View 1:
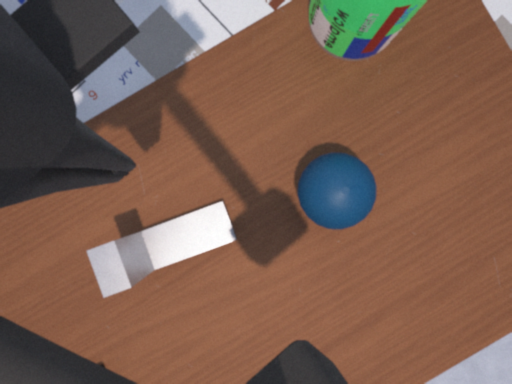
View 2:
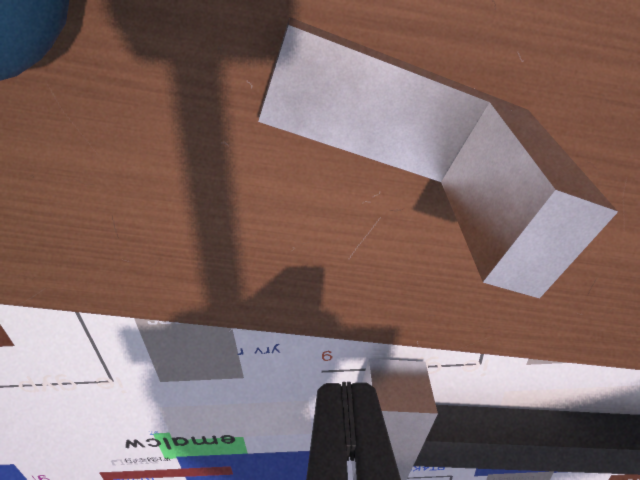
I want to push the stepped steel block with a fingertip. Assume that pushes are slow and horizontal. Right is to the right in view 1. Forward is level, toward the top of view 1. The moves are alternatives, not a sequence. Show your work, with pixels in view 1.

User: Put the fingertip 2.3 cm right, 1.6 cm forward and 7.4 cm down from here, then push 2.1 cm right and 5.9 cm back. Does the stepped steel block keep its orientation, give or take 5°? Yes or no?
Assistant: Center of mass: (149, 250)
Path: (186, 156) to (212, 229)
Looking along the push, its line passes 4.7 cm left of the center of mass.
Pushing on the left turns it clockwise.
Answer: No

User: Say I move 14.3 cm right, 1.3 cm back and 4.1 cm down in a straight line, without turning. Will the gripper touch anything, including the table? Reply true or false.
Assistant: Path of the gripper's tip: (124, 170) to (345, 192)
Height above the table: 7.9 cm to 3.7 cm
After 11.7 cm, a finger hits the ball at (312, 184).
Answer: true
